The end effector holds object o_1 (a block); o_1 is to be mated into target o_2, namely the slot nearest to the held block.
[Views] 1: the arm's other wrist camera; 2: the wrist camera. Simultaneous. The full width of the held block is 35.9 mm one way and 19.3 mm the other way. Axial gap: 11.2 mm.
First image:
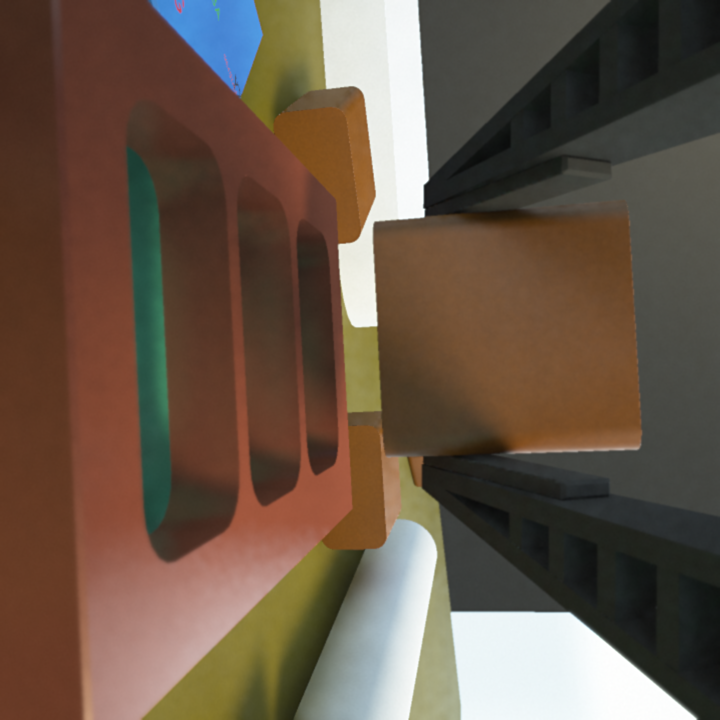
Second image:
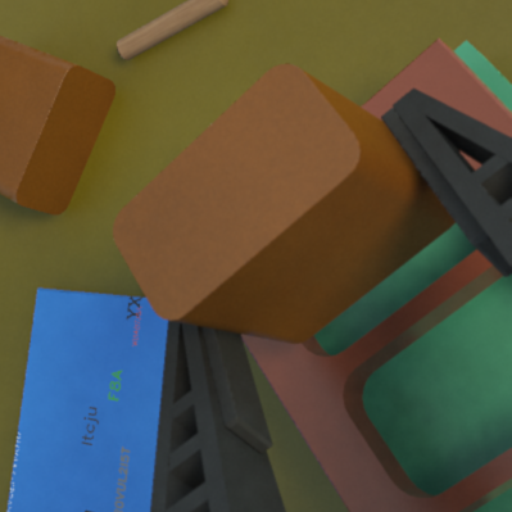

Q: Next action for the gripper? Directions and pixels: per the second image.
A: It's lined up and straight, so slide it straight in.
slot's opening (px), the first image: (319, 347)
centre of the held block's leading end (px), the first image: (386, 340)
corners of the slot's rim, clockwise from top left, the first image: (294, 211), (328, 237), (340, 461), (308, 480)
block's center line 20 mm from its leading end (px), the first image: (514, 332)
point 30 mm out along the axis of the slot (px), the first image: (506, 336)
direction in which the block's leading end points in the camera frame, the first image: [-0.98, 0.05, 0.17]
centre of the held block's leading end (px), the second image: (341, 239)
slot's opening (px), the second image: (370, 245)
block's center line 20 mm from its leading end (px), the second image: (283, 216)
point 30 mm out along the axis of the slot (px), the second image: (286, 212)
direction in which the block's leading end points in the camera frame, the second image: [0.65, 0.20, 0.73]
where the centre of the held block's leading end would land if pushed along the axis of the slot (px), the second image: (370, 249)
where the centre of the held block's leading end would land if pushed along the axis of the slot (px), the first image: (318, 344)
